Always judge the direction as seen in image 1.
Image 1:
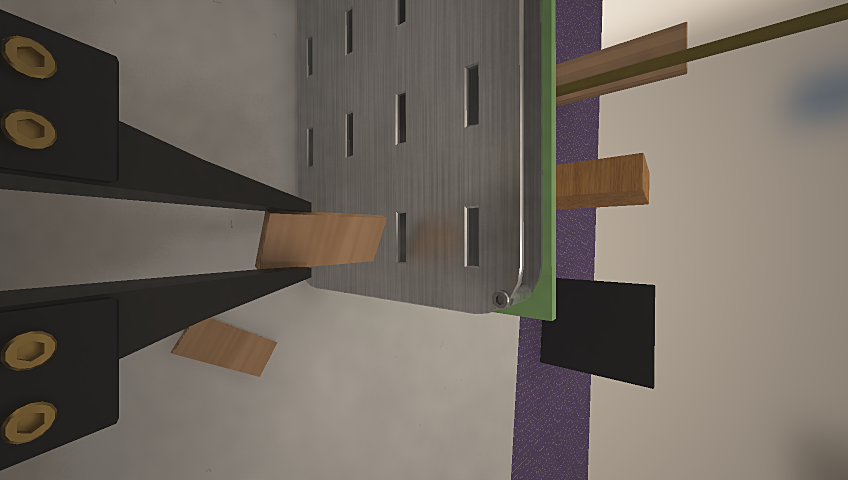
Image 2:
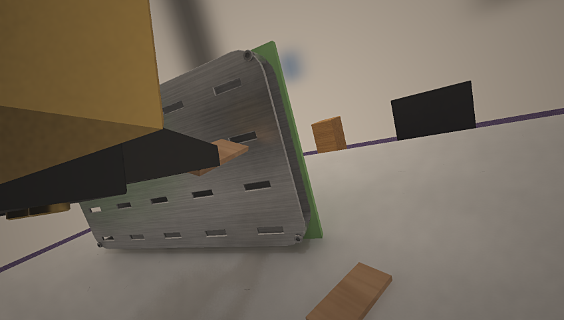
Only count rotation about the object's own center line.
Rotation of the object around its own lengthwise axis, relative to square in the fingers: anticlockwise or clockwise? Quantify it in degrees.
Clockwise, 26 deg

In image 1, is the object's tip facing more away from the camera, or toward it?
Away
